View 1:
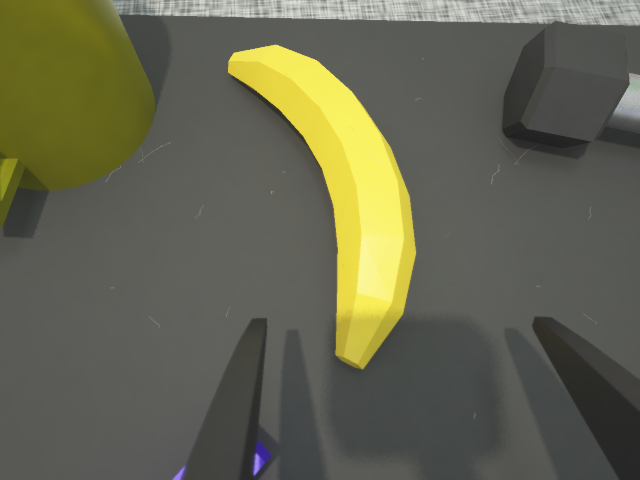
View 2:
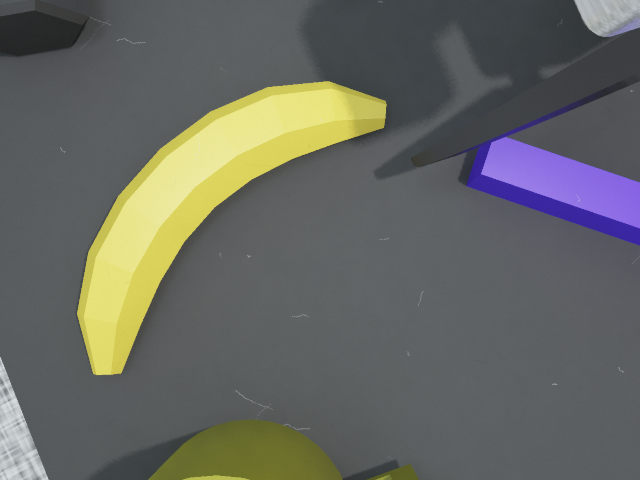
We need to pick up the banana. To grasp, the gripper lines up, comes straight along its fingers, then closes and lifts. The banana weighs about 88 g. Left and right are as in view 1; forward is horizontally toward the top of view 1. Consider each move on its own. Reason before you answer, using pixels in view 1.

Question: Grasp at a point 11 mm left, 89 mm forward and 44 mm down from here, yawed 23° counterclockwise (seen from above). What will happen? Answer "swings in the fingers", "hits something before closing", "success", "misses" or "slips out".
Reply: Open fingertips: (266, 180) and (417, 127)
Their height above the table: 7 mm
Way in: clear.
The fingers overlap it by 36 mm from their tips.
Width at the pads: 34 mm
Once gripped, the pads press on it about 10° from head-on.
Weight: about 88 g
Center of mass: (339, 164)
The pads can hold that.
Answer: success

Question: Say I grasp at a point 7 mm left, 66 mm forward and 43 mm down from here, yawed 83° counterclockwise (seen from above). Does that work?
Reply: Open fingertips: (347, 278) and (361, 124)
Their height above the table: 8 mm
Way in: a finger hits the banana at (397, 270).
Answer: No

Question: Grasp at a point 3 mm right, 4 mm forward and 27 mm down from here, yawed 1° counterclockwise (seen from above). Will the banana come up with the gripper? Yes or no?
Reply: Open fingertips: (282, 328) and (500, 323)
Their height above the table: 24 mm
Way in: clear.
Between the pads: nothing. They close 6 mm short of it.
Answer: No

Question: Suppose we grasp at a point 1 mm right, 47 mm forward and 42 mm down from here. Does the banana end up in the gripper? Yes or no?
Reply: Open fingertips: (281, 232) and (464, 232)
Their height above the table: 10 mm
Way in: clear.
The fingers overlap it by 27 mm from their tips.
Width at the pads: 31 mm
Once gripped, the pads press on it head-on.
Weight: about 88 g
Center of mass: (339, 164)
The pads can hold that.
Answer: Yes

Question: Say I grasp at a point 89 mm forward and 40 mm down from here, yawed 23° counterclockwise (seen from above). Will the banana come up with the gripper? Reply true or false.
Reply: Open fingertips: (289, 176) and (440, 121)
Their height above the table: 11 mm
Way in: clear.
The fingers overlap it by 30 mm from their tips.
Width at the pads: 33 mm
Once gripped, the pads press on it head-on.
Weight: about 88 g
Center of mass: (339, 164)
The pads can hold that.
Answer: true

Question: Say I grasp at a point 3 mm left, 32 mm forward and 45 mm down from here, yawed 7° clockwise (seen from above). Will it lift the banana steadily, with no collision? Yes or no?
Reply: Open fingertips: (274, 257) and (460, 280)
Their height above the table: 7 mm
Way in: clear.
The fingers overlap it by 25 mm from their tips.
Width at the pads: 28 mm
Once gripped, the pads press on it about 10° from head-on.
Weight: about 88 g
Center of mass: (339, 164)
The pads can hold that.
Answer: Yes

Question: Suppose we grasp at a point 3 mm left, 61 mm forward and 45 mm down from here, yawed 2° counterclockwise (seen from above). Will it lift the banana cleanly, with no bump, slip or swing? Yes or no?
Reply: Open fingertips: (275, 210) and (449, 204)
Their height above the table: 6 mm
Way in: clear.
The fingers overlap it by 34 mm from their tips.
Width at the pads: 32 mm
Once gripped, the pads press on it head-on.
Weight: about 88 g
Center of mass: (339, 164)
The pads can hold that.
Answer: Yes
